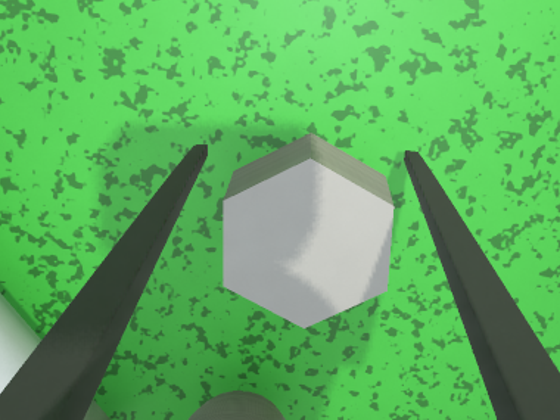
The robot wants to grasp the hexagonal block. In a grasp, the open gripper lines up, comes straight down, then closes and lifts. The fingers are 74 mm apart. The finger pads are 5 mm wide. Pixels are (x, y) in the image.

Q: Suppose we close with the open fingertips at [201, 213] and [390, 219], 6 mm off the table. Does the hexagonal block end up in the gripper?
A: Yes.
